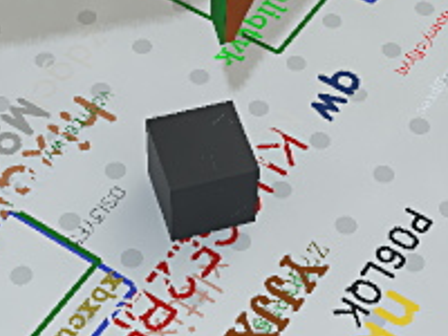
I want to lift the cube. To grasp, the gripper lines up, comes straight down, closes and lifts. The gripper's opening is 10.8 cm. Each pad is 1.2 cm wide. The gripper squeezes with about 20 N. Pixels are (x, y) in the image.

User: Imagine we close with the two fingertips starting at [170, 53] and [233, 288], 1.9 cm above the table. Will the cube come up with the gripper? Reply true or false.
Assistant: true
